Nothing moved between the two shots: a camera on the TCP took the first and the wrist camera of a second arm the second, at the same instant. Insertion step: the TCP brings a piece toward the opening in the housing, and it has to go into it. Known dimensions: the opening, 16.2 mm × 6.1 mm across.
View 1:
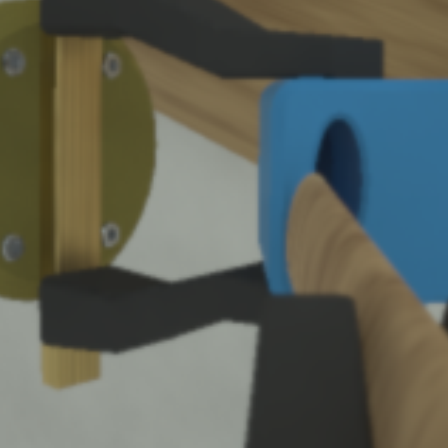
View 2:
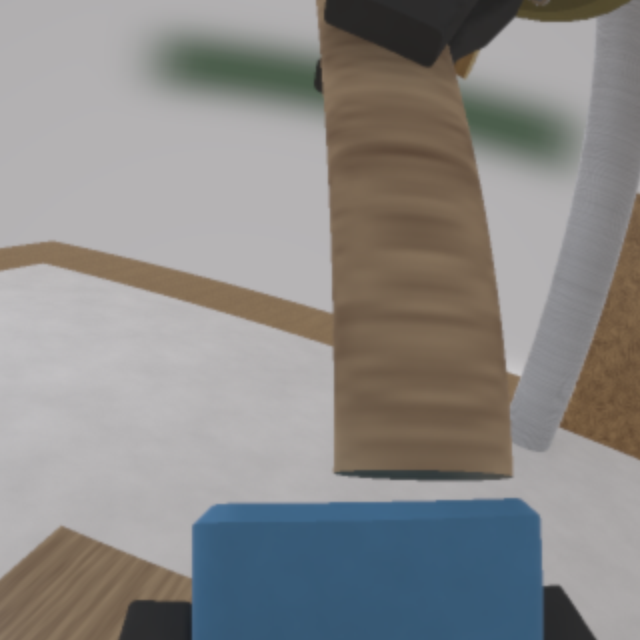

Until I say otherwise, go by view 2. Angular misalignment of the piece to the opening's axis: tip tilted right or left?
Left
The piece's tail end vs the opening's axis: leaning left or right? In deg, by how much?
2° right
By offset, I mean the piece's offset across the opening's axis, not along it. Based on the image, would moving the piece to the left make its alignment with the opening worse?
No
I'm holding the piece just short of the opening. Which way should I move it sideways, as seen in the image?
Left.
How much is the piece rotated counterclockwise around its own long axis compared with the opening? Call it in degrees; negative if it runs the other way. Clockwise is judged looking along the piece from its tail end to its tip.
-1
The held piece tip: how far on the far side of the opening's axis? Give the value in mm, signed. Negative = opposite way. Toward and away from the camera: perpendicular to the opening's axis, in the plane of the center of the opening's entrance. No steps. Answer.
-1.8
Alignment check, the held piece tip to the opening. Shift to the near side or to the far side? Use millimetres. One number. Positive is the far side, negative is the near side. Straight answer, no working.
1.8
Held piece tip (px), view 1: [310, 238]
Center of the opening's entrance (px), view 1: [338, 185]
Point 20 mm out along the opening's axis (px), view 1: [367, 208]
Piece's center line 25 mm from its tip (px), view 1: [339, 299]
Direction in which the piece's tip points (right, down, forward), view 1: [0.03, 0.01, 1.00]
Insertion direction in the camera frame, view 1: [0.03, 0.05, 1.00]
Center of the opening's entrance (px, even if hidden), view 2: [346, 509]
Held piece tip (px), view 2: [427, 475]
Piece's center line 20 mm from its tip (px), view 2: [415, 259]
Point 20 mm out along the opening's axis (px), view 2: [336, 295]
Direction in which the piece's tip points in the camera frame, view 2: [-0.04, 0.98, -0.20]
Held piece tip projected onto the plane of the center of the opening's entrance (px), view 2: [428, 504]
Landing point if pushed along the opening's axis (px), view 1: [308, 235]
